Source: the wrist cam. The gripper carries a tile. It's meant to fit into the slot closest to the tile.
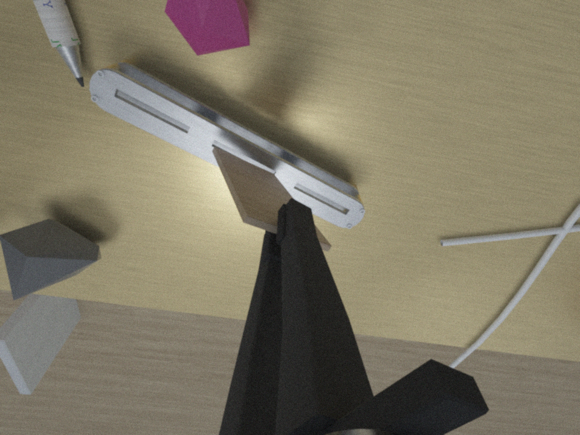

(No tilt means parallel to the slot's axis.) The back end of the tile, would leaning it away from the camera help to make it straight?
Yes

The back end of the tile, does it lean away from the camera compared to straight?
No

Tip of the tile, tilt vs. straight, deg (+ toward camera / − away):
-11°

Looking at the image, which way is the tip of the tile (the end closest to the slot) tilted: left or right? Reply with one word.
left

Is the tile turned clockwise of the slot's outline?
Yes.
